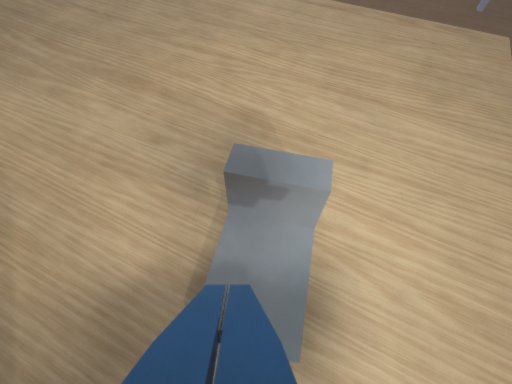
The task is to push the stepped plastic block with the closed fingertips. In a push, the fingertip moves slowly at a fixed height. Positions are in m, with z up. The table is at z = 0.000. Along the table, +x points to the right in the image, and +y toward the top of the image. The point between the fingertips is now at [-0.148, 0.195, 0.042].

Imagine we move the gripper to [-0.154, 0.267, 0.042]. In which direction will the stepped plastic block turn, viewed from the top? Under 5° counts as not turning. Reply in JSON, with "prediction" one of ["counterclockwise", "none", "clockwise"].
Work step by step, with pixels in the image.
The push goes from [228, 288] to [225, 160].
In the image, it goes mostly up.
The center of mass is at [268, 226]. Projected to the push's height, it's at [271, 204].
The push's line passes left of the center of mass.
Pushing up, left of the center of mass, turns it clockwise.
Answer: {"prediction": "clockwise"}
